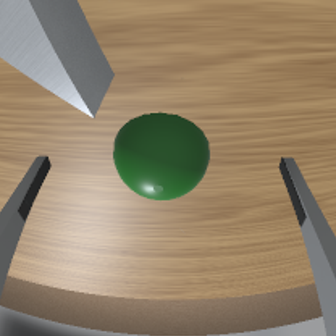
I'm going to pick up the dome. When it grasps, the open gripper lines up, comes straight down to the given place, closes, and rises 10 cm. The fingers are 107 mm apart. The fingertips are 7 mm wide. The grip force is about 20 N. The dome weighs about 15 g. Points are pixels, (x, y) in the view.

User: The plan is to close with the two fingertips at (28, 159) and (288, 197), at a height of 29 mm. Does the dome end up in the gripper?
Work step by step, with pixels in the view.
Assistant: Way in: clear.
Between the pads: nothing. They close 6 mm short of it.
Answer: No
